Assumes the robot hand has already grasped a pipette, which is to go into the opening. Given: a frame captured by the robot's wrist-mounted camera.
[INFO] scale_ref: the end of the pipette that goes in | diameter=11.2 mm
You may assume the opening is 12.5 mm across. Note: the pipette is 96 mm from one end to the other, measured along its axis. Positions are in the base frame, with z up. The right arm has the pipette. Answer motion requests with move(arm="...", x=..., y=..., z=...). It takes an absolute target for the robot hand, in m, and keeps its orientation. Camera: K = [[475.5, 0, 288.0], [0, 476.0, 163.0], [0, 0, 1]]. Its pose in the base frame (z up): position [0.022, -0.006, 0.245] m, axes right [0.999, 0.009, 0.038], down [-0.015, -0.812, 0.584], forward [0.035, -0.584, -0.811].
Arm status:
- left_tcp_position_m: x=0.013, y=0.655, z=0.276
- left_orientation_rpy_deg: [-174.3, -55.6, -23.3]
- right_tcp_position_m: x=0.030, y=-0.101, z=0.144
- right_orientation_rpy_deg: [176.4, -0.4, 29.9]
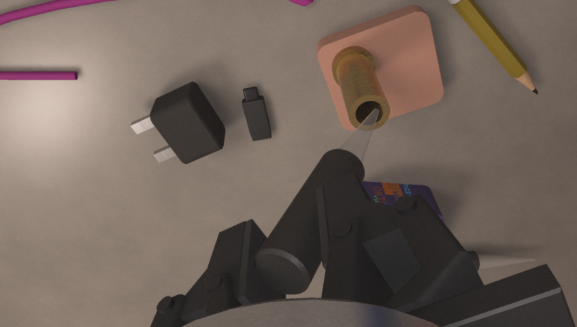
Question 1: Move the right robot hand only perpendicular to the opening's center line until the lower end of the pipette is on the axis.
move(arm="right", x=0.031, y=-0.111, z=0.144)
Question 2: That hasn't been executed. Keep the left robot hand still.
move(arm="left", x=0.013, y=0.655, z=0.276)
